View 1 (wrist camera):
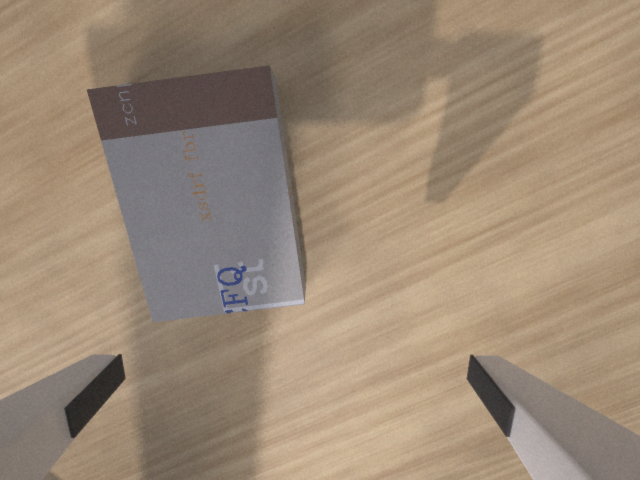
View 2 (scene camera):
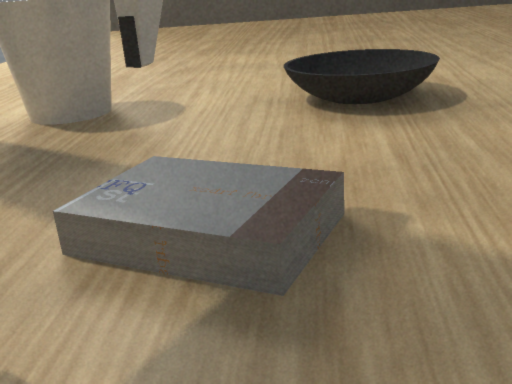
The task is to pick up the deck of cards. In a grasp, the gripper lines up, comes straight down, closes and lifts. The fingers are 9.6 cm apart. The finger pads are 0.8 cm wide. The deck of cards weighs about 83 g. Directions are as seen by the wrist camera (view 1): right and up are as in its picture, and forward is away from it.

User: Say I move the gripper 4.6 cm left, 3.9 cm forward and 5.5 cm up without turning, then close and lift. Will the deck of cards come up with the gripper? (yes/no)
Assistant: yes

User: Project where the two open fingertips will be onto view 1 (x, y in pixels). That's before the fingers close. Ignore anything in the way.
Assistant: (69, 190) and (309, 192)

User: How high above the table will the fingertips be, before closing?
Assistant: 0.9 cm

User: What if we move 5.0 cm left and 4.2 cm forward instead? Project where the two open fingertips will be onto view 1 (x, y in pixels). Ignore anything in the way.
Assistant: (65, 325) and (299, 325)

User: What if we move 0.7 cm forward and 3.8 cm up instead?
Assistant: (138, 230) and (457, 233)
